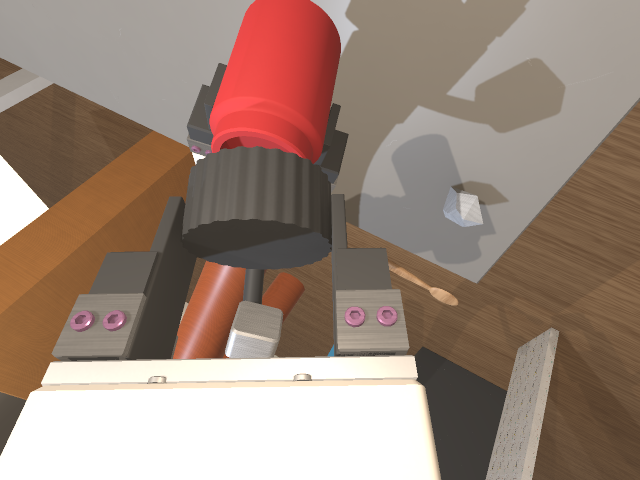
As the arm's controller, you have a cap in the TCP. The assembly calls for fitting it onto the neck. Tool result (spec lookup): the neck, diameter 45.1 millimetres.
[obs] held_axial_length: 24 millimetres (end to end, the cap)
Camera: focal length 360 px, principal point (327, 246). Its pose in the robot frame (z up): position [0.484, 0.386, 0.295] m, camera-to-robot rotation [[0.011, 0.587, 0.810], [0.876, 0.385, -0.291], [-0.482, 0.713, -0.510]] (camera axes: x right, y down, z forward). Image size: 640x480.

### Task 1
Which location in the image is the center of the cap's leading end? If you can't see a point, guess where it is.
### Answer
(262, 187)
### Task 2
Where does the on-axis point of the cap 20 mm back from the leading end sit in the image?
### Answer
(259, 238)
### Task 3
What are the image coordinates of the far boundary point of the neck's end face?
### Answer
(255, 184)
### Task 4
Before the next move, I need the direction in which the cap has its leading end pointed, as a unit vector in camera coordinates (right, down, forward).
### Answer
[-0.02, -0.94, 0.34]
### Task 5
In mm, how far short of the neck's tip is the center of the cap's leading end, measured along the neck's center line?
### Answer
26 mm
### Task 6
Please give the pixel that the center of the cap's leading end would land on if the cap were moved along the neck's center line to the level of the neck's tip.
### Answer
(276, 130)
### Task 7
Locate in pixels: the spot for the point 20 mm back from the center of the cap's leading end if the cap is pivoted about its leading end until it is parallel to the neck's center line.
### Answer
(249, 237)
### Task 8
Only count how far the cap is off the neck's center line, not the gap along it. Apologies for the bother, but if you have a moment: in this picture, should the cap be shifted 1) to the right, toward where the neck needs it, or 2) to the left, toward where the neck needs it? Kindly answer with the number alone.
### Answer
2
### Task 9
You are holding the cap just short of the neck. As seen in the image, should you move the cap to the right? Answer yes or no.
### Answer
No
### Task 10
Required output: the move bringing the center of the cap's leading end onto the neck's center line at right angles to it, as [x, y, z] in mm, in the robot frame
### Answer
[23.0, -13.2, -1.5]
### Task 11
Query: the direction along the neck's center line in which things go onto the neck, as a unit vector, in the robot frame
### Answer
[-0.25, -0.33, -0.91]
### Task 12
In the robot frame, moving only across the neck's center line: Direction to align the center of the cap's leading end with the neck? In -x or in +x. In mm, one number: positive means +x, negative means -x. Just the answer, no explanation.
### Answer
23
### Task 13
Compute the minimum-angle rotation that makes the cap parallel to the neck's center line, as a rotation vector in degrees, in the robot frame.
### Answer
[9, -3, -2]
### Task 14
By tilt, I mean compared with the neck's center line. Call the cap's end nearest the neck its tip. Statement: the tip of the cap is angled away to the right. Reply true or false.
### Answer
false
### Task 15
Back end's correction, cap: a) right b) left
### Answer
b
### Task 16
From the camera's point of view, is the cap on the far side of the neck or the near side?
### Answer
The near side
